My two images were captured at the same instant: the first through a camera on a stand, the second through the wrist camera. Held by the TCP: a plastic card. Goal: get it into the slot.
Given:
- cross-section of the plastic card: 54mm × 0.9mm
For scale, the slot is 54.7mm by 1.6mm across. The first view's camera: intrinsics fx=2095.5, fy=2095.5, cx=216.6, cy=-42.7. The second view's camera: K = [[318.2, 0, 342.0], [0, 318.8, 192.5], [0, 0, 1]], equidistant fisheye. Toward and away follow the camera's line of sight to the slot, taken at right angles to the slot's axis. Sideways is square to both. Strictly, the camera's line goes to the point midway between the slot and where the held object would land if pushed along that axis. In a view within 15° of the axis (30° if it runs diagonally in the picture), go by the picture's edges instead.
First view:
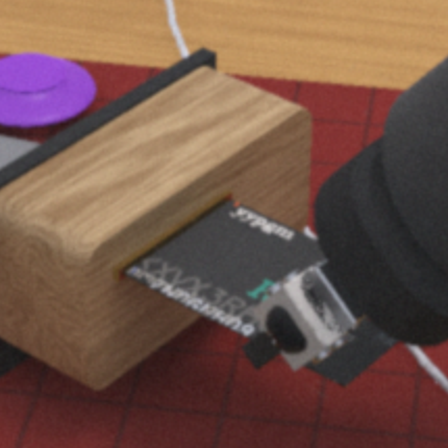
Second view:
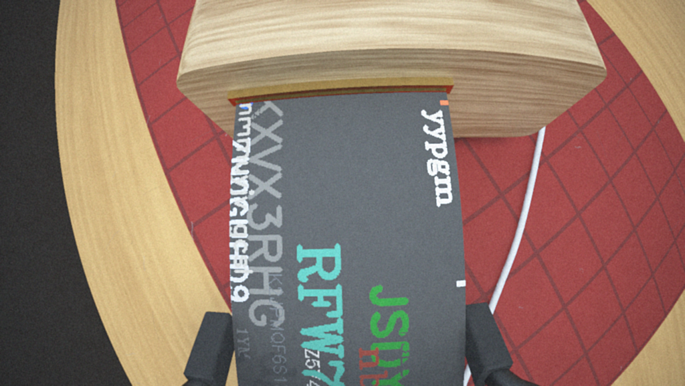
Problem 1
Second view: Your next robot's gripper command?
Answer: It's lined up and straight, so slide it straight in.
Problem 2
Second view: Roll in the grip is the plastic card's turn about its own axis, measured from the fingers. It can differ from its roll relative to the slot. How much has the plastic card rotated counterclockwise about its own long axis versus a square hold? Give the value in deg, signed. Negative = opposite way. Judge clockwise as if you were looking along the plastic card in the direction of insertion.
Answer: 3
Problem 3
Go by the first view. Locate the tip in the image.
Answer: (179, 236)
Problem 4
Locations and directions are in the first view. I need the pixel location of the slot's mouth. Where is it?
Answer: (177, 235)
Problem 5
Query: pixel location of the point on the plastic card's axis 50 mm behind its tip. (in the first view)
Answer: (302, 296)
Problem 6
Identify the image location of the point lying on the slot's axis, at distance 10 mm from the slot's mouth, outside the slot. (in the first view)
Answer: (200, 247)
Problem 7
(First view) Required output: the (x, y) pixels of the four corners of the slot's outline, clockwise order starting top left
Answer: (123, 270), (228, 198), (228, 202), (123, 274)
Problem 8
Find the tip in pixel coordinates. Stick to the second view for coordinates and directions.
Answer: (339, 95)
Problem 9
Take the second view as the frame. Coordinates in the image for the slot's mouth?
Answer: (338, 92)
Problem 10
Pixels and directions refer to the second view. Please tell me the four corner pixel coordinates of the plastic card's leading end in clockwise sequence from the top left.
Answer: (241, 103), (441, 91), (440, 93), (242, 105)
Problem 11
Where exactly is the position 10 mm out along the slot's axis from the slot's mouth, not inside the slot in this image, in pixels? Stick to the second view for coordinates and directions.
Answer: (340, 128)
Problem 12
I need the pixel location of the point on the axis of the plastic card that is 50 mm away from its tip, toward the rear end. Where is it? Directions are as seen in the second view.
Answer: (346, 306)
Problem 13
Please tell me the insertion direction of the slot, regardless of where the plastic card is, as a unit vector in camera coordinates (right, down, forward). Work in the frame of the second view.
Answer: [-0.03, -0.98, 0.18]
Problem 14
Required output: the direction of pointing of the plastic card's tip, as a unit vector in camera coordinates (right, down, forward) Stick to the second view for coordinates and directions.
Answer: [-0.03, -0.98, 0.18]
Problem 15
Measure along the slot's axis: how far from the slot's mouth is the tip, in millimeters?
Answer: 0.9 mm
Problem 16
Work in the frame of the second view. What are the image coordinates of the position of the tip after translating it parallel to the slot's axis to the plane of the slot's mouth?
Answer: (339, 92)
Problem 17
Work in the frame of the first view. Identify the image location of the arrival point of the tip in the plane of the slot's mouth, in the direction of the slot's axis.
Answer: (177, 235)
